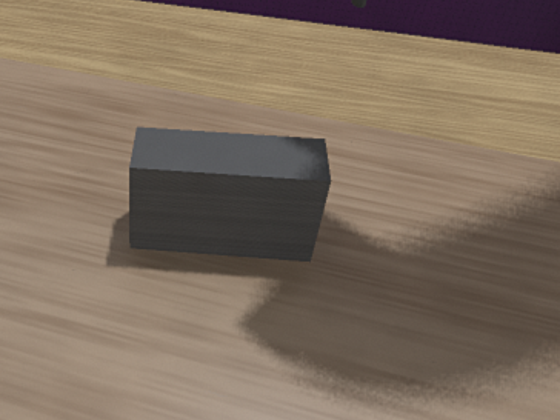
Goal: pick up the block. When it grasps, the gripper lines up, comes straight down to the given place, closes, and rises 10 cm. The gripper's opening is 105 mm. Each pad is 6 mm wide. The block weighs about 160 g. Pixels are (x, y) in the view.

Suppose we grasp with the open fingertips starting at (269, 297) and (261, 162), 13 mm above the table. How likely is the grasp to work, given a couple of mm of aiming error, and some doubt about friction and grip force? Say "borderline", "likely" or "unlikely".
likely
